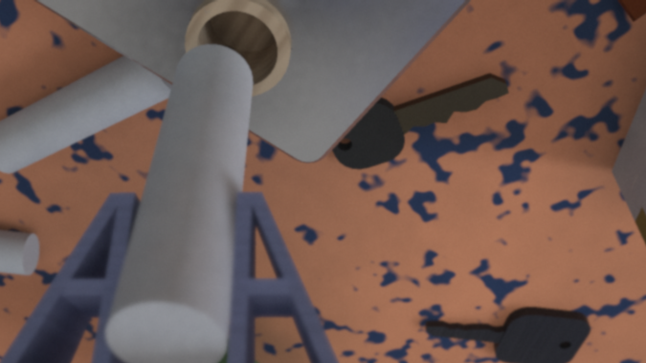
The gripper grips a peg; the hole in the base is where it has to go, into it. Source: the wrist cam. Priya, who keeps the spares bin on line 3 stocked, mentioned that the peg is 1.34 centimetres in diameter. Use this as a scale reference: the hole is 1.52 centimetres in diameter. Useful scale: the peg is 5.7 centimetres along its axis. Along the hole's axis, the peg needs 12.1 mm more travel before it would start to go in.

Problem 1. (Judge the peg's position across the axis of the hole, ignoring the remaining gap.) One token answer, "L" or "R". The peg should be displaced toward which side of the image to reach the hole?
R
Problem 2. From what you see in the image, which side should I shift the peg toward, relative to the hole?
The right
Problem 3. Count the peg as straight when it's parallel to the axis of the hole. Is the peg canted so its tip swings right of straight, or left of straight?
Left
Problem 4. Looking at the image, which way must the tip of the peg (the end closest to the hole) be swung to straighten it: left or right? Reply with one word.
right
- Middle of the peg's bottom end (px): (214, 80)
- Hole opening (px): (237, 50)
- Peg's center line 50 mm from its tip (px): (175, 295)
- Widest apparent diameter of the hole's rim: 82 px
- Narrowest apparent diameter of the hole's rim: 73 px
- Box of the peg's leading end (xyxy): [175, 44, 252, 113]
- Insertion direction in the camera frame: [0.07, -0.71, 0.71]
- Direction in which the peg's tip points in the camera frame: [0.01, -0.71, 0.71]
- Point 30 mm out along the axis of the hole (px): (212, 142)
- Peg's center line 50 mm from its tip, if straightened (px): (150, 294)
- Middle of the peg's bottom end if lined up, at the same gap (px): (228, 83)
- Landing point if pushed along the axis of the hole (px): (224, 47)
